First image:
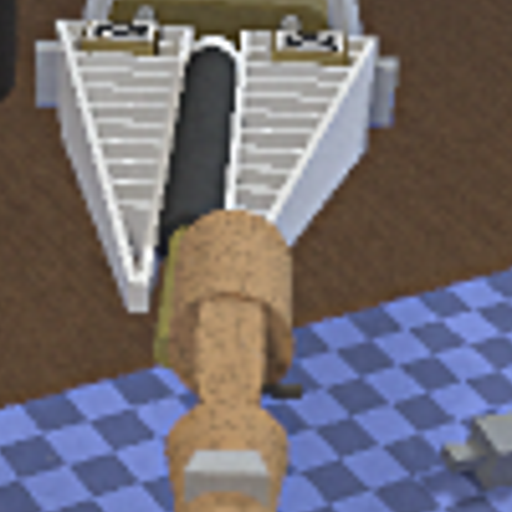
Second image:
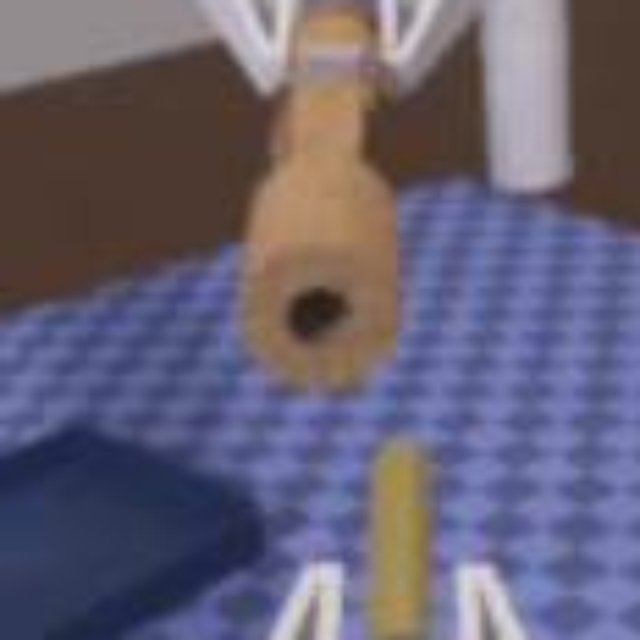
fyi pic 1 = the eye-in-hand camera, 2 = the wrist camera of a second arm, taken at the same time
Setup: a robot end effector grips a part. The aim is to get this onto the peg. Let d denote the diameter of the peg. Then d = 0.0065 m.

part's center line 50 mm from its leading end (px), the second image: (329, 143)
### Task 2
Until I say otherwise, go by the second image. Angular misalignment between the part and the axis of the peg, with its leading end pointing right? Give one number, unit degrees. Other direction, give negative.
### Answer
+1
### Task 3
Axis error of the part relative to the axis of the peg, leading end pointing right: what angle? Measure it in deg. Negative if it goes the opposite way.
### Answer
+1
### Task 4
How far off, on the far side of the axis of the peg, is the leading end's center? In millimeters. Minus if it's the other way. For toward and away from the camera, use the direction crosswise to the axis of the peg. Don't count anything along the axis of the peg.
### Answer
-16.2
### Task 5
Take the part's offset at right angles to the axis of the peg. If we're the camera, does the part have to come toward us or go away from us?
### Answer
away from us
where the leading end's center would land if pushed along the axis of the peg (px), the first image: (233, 257)
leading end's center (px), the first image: (233, 263)
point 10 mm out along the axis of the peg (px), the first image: (169, 387)
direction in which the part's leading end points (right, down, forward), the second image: [0.02, 0.61, -0.79]
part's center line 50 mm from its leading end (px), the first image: (227, 462)
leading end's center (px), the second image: (319, 318)
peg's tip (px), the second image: (401, 466)
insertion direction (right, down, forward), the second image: [-0.01, 0.61, -0.79]
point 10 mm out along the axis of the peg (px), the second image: (401, 419)
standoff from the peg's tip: 1.8 mm
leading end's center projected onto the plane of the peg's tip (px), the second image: (318, 326)
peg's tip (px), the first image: (173, 352)
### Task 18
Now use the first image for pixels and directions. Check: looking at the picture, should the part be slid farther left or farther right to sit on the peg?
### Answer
Farther left
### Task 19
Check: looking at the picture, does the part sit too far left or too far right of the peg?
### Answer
Too far right
